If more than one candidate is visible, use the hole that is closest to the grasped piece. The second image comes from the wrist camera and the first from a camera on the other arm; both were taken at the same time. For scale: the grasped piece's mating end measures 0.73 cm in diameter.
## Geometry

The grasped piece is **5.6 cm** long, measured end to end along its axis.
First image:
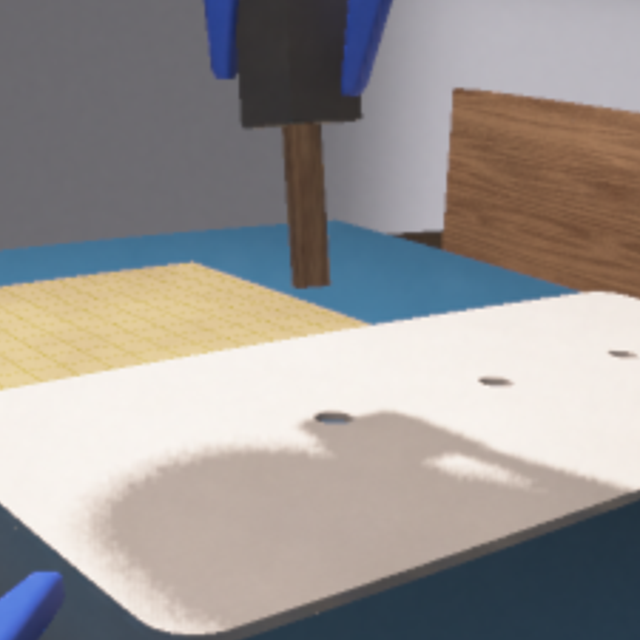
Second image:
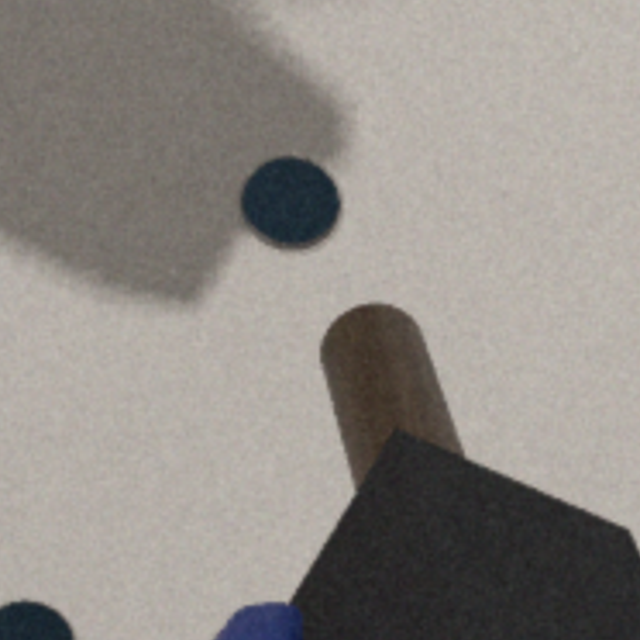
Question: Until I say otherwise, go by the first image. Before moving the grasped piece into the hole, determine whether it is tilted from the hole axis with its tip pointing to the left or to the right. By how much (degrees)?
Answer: 6 deg right
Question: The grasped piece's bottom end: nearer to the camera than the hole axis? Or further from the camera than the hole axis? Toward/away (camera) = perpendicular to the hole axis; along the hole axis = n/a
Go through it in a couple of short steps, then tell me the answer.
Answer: The first image: tip at [311, 285], hole at [334, 416]
The second image: tip at [372, 350], hole at [290, 206]
Let g be the gap along the axis, d the offset away from the first image's camera, and s the offset to the right in the first image
s ≈ -5.3 mm
In the first image it looks 24.6 mm out along the axis: 0.95 g + 0.33 d = 24.6
In the second image it looks 9.3 mm out along the axis: 0.34 g + 0.83 d + 0.44 s = 9.3
Solving: g = 24.5 mm, d = 4.0 mm
Answer: Further
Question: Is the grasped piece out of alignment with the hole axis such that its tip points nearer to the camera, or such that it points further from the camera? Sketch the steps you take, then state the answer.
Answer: If it were straight, the grasped piece would be seen about 77° from end-on
It's seen about 84° from end-on
Its back end leans 84 - 77 = 7° further from the camera, so its tip points nearer to the camera
Answer: Nearer
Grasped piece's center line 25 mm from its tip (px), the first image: [303, 154]
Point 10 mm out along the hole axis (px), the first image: [336, 366]
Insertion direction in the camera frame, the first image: [-0.07, 0.93, 0.35]
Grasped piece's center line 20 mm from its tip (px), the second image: [417, 494]
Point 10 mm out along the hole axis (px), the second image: [286, 252]
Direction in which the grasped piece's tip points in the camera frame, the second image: [-0.20, -0.44, 0.87]
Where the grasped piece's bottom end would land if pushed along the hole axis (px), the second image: [373, 227]
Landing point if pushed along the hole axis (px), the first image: [307, 408]
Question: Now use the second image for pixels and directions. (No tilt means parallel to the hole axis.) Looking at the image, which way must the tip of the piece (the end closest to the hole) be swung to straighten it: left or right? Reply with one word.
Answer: right
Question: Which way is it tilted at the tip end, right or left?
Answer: left
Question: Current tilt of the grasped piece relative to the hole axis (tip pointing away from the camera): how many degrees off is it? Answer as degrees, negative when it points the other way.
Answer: -4
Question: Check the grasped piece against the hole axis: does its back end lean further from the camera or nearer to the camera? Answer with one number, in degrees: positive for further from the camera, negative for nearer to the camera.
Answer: 4
